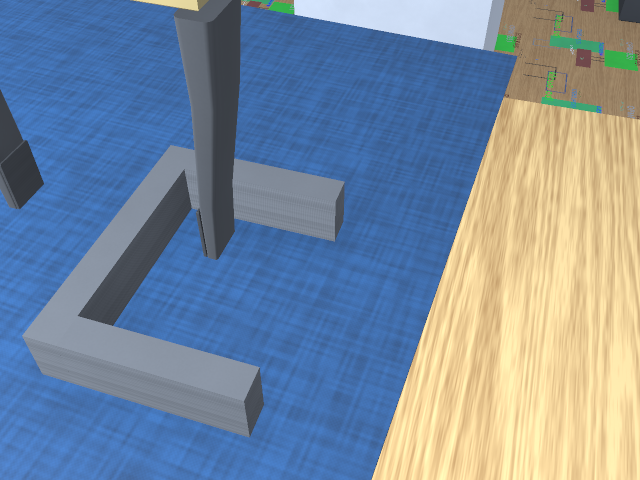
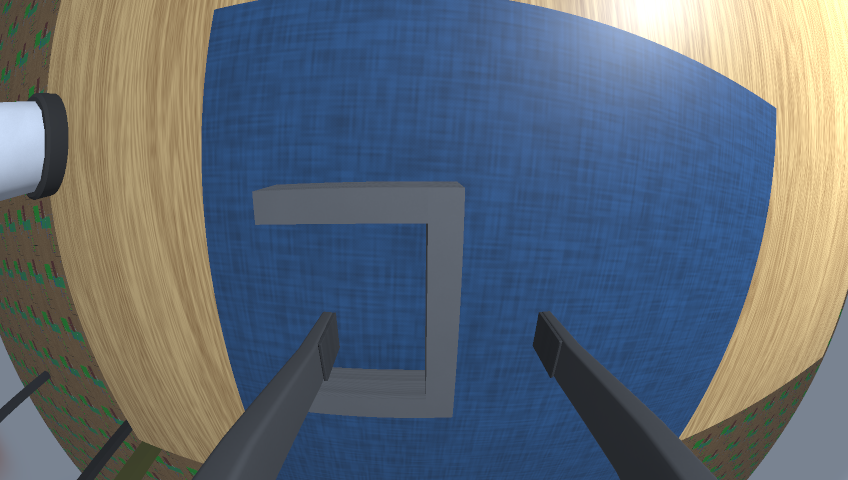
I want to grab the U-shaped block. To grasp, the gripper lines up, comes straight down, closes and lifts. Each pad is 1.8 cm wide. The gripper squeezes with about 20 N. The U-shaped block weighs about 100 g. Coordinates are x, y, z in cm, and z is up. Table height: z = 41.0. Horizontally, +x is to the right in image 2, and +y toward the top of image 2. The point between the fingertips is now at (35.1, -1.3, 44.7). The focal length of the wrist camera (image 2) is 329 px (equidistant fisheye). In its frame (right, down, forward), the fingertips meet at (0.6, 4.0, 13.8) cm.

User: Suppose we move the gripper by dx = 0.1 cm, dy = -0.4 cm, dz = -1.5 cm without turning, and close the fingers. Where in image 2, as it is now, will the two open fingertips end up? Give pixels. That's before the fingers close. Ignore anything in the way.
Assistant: (347, 321) and (526, 320)

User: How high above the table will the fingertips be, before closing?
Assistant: 2.2 cm

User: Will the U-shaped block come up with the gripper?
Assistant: Yes
